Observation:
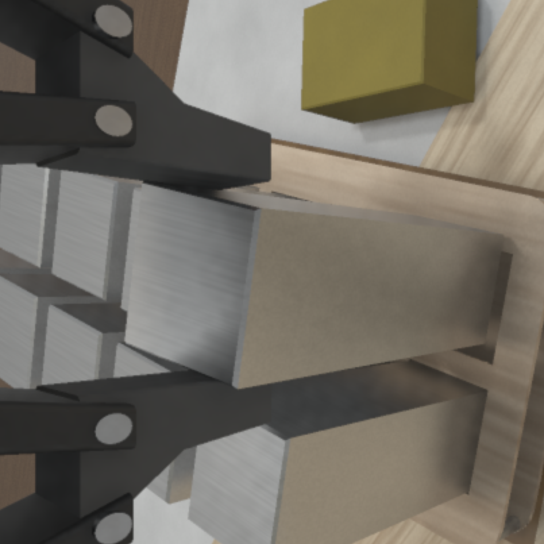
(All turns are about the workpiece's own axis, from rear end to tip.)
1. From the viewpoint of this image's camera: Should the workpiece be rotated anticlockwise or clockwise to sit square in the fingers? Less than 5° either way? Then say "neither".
anticlockwise
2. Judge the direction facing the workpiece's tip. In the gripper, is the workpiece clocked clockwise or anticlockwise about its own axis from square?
anticlockwise
